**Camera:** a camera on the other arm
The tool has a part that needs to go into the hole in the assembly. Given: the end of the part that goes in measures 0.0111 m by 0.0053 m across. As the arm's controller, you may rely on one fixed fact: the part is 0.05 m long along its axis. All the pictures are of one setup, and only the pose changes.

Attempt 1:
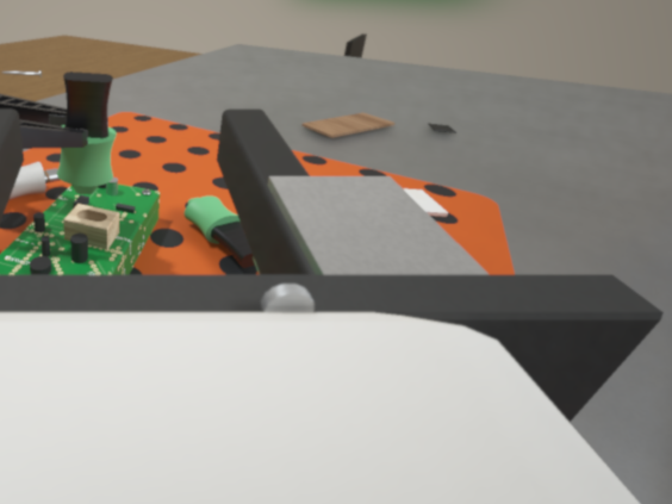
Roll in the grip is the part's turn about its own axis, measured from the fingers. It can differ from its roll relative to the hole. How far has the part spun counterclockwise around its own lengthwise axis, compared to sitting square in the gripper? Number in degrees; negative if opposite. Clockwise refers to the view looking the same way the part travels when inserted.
+22
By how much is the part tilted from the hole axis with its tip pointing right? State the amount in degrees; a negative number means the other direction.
-2
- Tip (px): [84, 191]
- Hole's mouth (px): [92, 215]
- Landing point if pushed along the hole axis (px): [84, 211]
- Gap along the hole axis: 9.2 mm

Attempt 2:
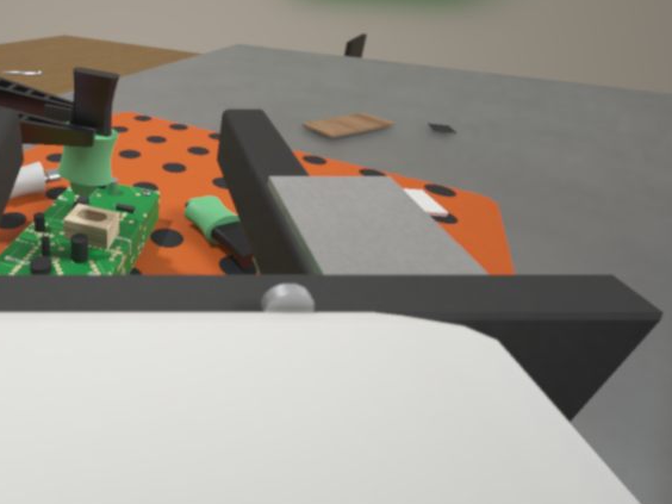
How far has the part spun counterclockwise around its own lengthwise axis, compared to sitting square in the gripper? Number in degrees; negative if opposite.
0
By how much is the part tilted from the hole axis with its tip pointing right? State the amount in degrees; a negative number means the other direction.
-7
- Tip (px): [82, 194]
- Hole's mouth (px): [92, 215]
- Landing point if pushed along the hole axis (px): [82, 212]
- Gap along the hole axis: 8.7 mm

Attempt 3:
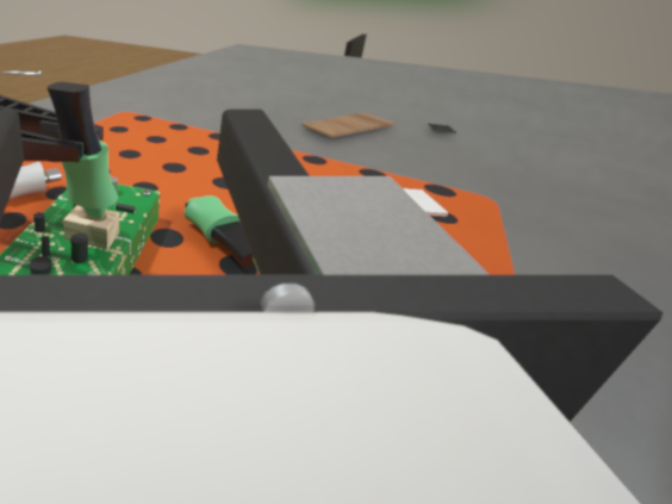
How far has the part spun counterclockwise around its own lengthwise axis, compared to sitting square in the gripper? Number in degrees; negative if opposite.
-20
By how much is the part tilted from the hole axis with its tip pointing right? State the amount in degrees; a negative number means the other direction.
+10
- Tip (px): [95, 214]
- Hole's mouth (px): [92, 215]
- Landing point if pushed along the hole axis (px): [95, 232]
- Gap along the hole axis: 7.6 mm

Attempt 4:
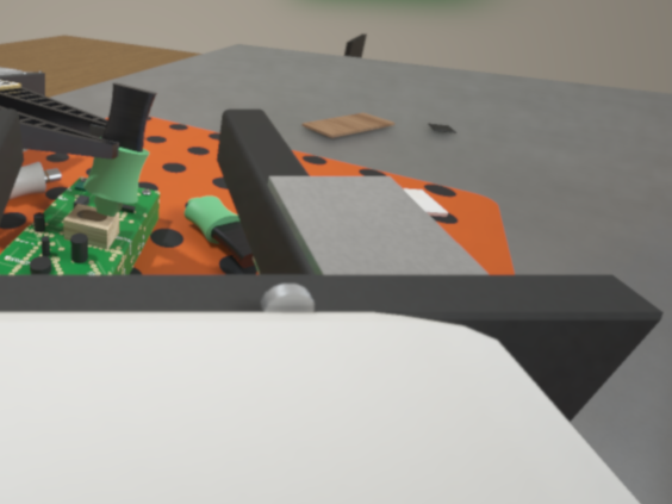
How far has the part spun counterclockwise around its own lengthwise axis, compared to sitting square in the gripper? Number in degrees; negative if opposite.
+20
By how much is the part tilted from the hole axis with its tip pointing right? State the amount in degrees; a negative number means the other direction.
-12
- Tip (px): [105, 213]
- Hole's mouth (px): [92, 215]
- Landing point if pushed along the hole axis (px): [105, 220]
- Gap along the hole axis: 3.4 mm

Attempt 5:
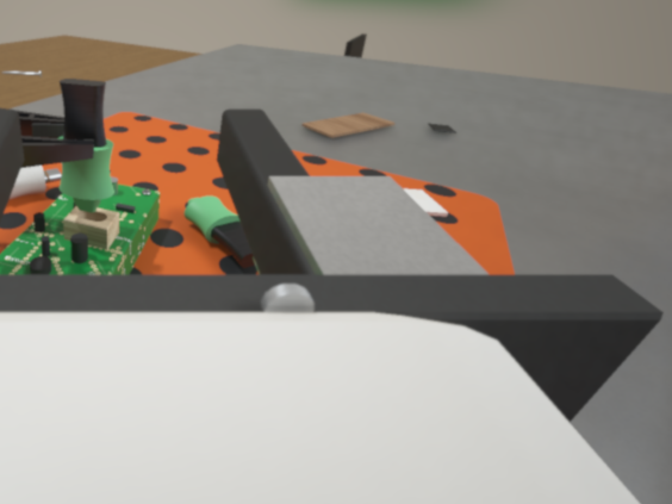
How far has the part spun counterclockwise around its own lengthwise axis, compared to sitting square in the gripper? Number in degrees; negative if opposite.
-22
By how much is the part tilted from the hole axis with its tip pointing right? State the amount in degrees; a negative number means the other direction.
+1
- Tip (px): [87, 209]
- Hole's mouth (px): [92, 215]
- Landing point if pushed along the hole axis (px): [87, 222]
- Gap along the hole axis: 5.9 mm

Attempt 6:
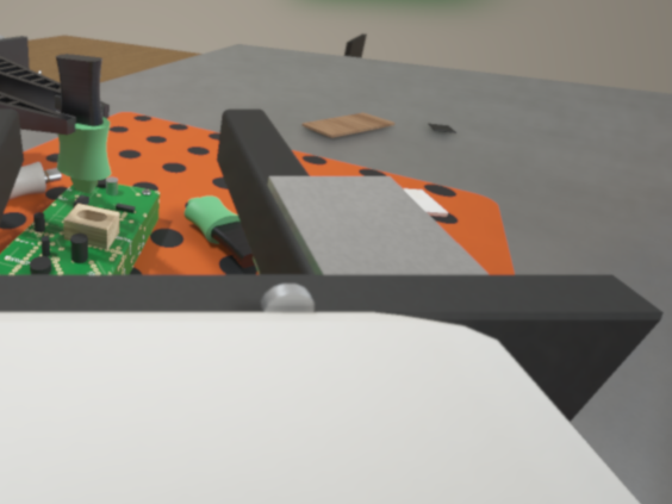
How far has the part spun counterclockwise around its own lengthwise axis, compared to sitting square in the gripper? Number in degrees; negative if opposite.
+8
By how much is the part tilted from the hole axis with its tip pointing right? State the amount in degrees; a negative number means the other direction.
+1
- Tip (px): [84, 189]
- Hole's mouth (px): [92, 215]
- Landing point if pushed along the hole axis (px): [84, 223]
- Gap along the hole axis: 14.8 mm

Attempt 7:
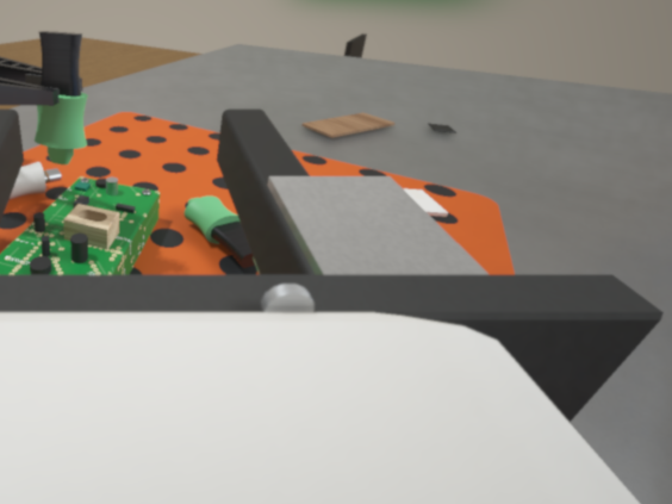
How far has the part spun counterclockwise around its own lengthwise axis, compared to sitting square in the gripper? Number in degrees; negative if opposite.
0
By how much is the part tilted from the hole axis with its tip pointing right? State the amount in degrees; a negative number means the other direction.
-2
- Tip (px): [60, 162]
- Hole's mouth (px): [92, 215]
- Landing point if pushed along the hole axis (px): [61, 208]
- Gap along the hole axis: 20.7 mm

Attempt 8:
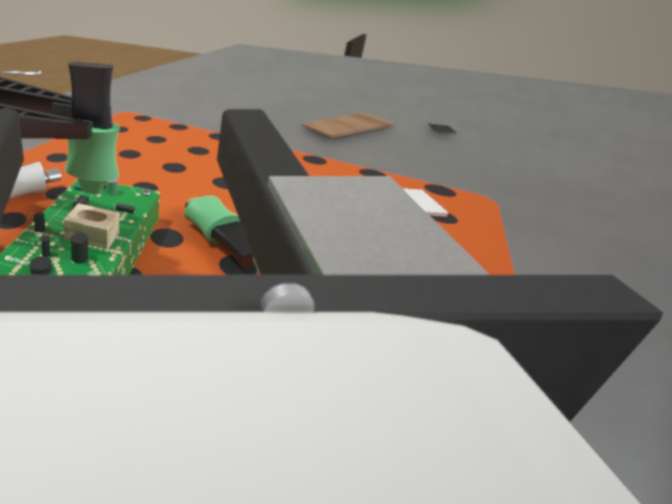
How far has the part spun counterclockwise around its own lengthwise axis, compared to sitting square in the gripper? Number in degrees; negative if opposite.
0
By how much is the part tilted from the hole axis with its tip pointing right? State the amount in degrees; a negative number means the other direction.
0
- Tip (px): [91, 191]
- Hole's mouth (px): [92, 215]
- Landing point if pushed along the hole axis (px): [92, 215]
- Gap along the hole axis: 10.8 mm
